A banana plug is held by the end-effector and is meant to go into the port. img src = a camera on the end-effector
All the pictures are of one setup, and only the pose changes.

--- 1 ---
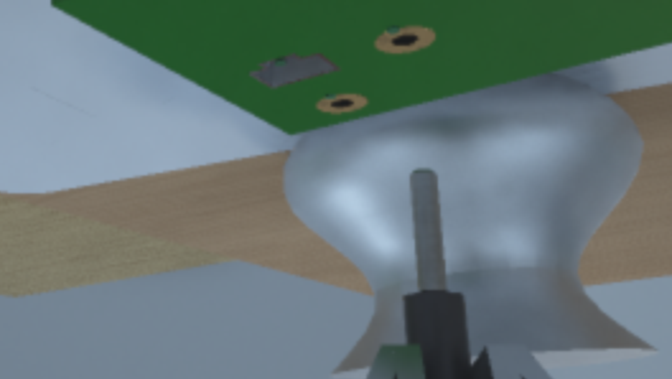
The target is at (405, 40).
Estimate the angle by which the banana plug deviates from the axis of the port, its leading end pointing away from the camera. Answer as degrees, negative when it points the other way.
1
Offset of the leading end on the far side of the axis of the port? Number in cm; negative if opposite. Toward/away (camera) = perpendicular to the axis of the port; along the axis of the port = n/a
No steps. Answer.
0.1
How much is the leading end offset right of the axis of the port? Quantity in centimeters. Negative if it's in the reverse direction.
0.0

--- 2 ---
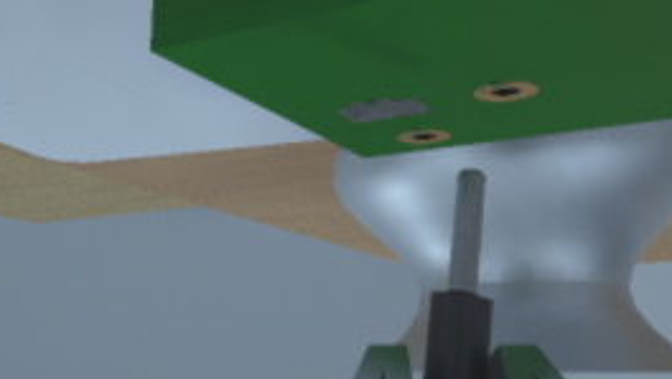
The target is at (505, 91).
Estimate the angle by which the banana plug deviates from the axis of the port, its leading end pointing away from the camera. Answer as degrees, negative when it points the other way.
4
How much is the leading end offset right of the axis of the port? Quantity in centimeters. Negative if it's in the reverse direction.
-0.6

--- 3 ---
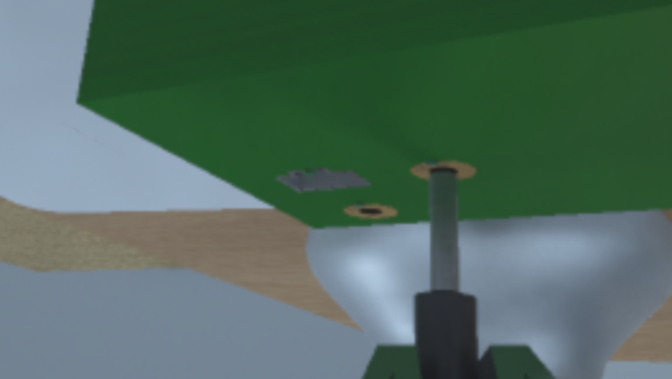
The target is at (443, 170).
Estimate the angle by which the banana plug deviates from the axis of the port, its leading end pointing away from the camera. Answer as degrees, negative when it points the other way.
0
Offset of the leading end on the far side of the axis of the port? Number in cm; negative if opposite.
0.0
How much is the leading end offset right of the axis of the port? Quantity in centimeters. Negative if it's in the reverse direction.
0.0

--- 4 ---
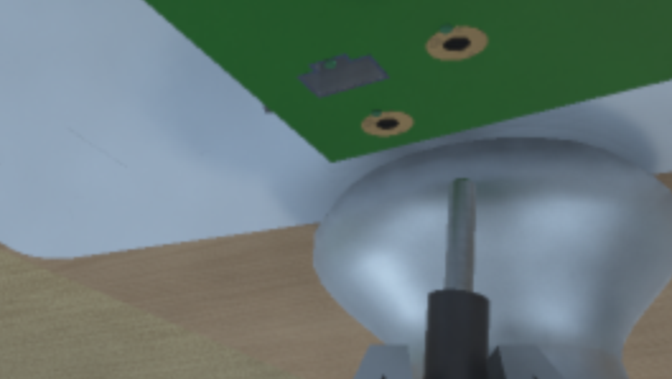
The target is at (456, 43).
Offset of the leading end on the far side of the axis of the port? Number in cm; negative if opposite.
0.7
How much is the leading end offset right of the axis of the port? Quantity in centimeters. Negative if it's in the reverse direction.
-0.2

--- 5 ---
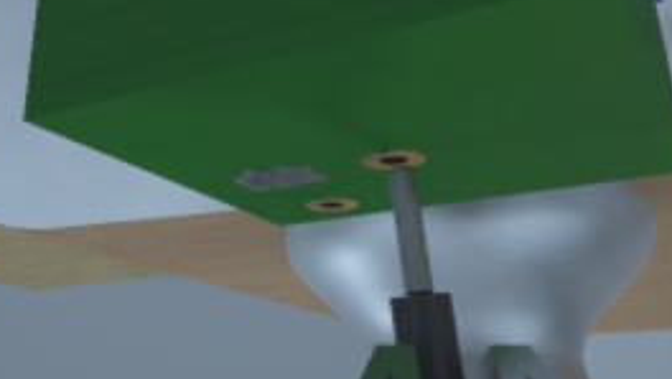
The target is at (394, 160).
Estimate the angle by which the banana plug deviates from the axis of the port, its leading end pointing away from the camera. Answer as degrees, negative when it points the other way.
-6
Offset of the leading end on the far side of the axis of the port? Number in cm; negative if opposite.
-0.4
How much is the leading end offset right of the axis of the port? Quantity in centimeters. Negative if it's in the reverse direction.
0.1

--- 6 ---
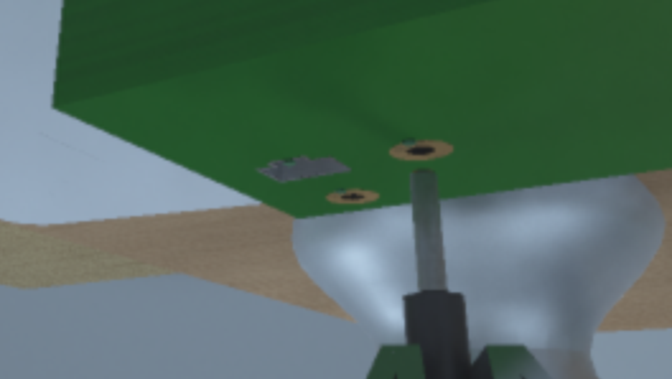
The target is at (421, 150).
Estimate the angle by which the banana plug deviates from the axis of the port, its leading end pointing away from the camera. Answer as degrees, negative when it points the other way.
0
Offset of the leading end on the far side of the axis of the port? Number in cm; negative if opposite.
0.0
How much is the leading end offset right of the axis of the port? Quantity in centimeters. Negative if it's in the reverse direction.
0.0

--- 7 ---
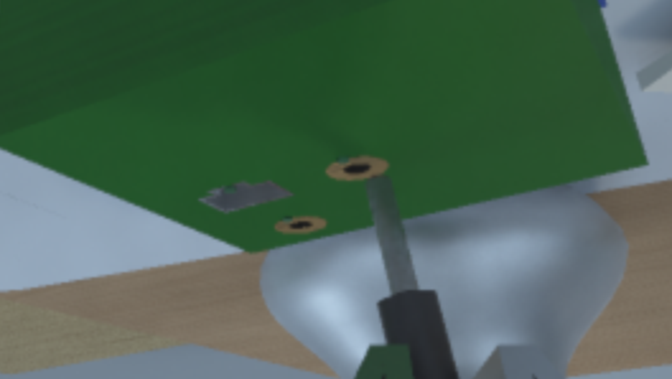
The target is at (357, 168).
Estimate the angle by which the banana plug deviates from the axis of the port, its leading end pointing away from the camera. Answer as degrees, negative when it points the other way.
-1
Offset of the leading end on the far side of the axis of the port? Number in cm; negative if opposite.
0.0
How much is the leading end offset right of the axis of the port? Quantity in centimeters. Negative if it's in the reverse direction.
0.3

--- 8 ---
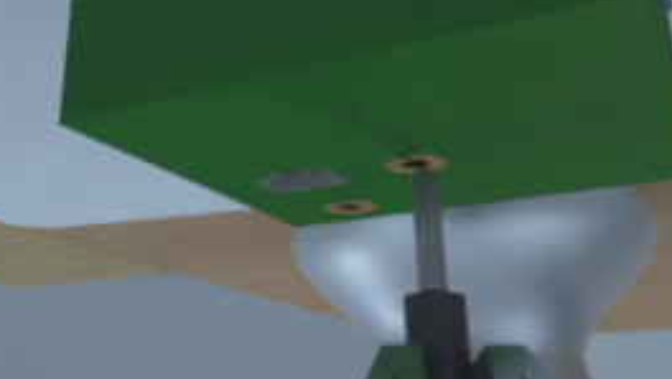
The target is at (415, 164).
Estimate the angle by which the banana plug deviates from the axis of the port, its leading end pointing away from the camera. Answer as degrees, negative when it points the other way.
0
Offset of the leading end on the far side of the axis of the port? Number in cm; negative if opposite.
-0.5
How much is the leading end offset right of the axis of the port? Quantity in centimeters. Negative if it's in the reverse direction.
0.1
